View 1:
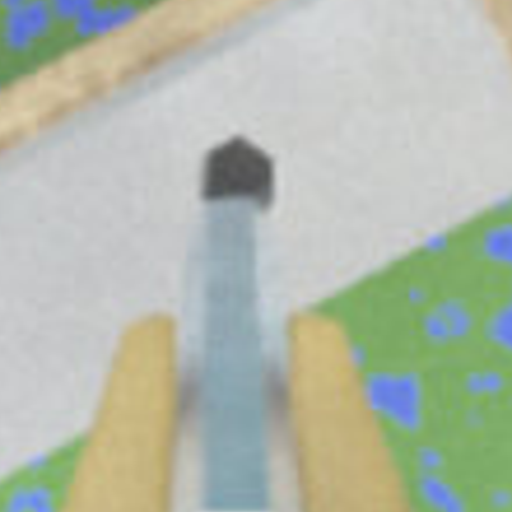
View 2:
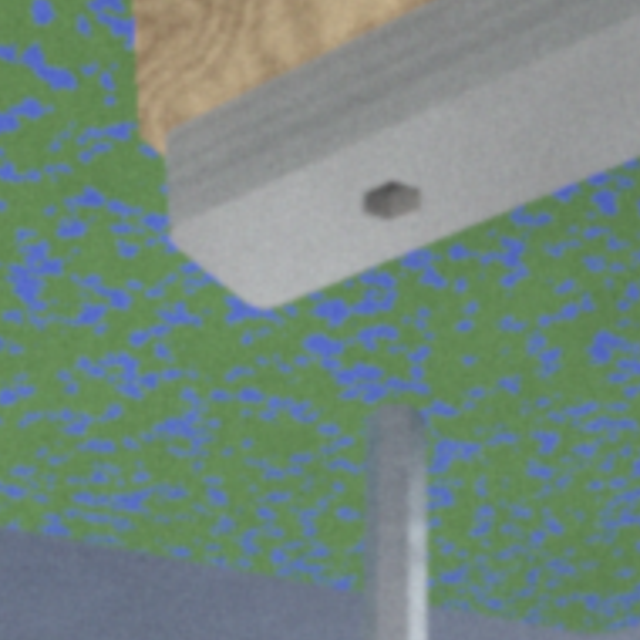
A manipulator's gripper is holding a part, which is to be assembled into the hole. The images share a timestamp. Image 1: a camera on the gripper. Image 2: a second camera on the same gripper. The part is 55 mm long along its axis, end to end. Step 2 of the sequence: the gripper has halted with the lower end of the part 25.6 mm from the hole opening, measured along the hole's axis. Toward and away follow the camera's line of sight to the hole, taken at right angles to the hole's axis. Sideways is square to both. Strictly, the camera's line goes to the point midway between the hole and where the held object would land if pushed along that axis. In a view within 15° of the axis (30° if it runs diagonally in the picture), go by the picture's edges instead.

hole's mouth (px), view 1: [237, 181]
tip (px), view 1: [230, 240]
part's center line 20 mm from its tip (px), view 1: [232, 332]
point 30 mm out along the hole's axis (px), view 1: [193, 304]
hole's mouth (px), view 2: [392, 203]
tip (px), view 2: [396, 414]
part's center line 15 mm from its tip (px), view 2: [395, 540]
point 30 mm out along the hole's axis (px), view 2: [420, 435]
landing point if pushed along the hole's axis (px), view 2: [373, 220]
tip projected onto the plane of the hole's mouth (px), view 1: [262, 144]

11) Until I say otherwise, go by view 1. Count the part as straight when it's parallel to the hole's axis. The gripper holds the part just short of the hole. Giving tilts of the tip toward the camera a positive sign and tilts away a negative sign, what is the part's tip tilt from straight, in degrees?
-3.6°

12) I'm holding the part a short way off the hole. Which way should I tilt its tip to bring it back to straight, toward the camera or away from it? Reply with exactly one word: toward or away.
toward

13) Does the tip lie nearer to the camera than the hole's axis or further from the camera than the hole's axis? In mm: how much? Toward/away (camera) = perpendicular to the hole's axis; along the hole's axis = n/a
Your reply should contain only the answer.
3.5 mm nearer

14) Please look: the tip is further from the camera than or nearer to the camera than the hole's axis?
nearer

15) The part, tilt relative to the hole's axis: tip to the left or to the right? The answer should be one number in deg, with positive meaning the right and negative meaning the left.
-5.4

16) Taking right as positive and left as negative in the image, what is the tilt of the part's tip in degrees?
-5.4°

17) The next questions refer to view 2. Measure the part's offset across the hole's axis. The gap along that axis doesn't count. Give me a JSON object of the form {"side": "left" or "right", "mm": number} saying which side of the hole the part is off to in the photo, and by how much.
{"side": "left", "mm": 2.3}

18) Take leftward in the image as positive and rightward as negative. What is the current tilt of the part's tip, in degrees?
-6.4°

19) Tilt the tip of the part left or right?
Left
